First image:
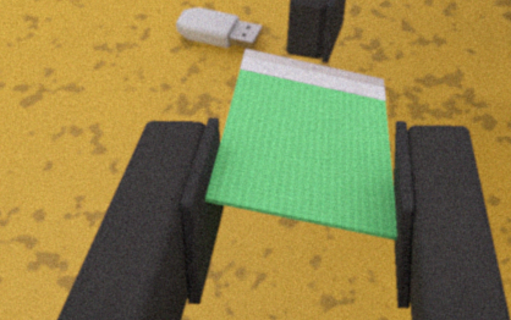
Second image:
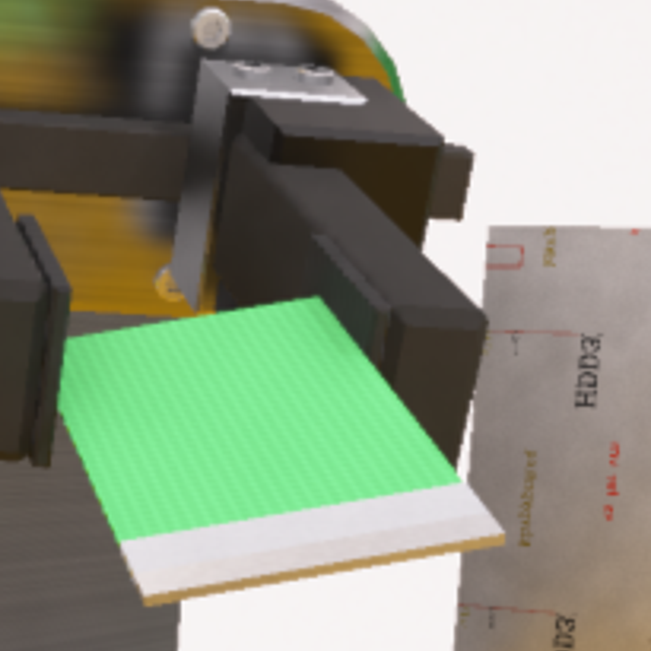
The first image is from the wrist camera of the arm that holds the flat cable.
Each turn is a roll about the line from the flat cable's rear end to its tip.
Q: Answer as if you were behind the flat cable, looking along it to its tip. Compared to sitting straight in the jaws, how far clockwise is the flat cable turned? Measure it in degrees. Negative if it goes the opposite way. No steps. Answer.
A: 13

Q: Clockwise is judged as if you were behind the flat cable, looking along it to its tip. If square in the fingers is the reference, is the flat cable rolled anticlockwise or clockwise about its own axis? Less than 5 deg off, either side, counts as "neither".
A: Clockwise

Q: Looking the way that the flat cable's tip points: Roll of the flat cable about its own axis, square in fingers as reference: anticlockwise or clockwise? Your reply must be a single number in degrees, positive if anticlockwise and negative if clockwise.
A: -13

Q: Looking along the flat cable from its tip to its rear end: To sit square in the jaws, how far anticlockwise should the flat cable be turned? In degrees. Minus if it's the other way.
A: -13
